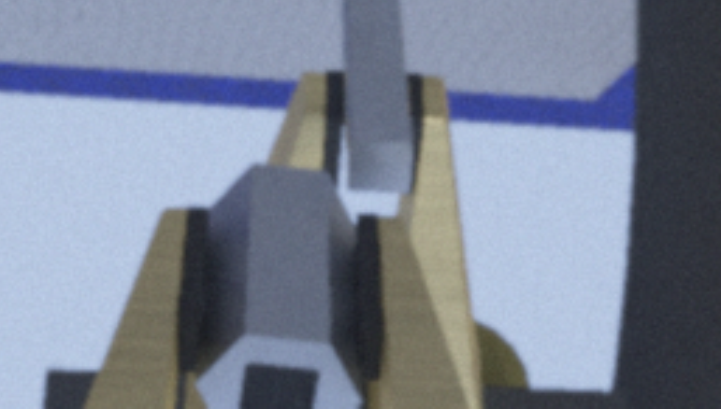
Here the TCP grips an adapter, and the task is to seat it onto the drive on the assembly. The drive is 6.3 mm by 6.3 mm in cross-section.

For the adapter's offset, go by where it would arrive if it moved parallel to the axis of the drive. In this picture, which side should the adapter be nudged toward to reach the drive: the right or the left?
It should be nudged toward the right.
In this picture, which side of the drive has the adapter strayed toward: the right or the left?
It has strayed toward the left.
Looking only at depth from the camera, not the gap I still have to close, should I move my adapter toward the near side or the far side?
Toward the near side.
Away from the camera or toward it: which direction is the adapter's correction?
Toward the camera.
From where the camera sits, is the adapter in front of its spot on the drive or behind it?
behind
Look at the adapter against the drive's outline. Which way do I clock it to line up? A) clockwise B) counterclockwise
B
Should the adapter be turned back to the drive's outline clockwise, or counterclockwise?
counterclockwise
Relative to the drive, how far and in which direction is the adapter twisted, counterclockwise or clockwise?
It's twisted 5° clockwise.
